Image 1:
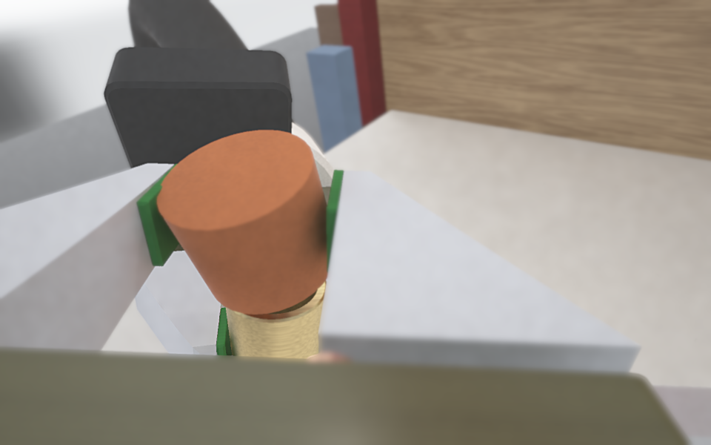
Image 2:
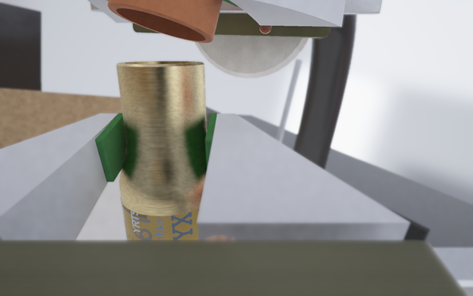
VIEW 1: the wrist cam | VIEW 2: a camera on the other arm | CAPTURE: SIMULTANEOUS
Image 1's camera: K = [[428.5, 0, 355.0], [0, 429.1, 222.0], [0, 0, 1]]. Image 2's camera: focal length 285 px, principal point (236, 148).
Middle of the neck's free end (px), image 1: (276, 284)
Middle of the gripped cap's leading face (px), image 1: (273, 259)
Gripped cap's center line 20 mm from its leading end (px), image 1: (238, 179)
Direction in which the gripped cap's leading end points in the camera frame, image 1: [0.16, 0.72, 0.68]
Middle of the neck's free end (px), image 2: (161, 62)
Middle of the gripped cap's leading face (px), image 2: (162, 26)
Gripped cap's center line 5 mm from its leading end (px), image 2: (167, 5)
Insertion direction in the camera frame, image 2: [0.00, 0.94, 0.33]
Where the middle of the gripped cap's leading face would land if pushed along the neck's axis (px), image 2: (165, 62)
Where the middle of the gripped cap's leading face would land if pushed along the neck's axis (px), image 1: (275, 292)
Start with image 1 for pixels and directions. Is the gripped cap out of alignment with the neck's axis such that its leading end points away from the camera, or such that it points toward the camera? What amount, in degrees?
Away, 10 deg
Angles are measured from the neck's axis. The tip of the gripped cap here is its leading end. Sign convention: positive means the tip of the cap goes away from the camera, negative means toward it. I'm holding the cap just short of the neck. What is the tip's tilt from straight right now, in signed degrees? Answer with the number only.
10
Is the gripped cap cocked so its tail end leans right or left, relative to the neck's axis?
Left
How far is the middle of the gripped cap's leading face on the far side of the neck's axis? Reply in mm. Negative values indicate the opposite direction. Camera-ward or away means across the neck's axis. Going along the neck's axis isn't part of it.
-2.6
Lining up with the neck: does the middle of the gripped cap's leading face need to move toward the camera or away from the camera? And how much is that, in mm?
Away, 2.6 mm
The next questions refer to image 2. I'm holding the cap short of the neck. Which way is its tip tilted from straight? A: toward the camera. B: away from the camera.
A
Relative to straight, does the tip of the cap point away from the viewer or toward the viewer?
toward
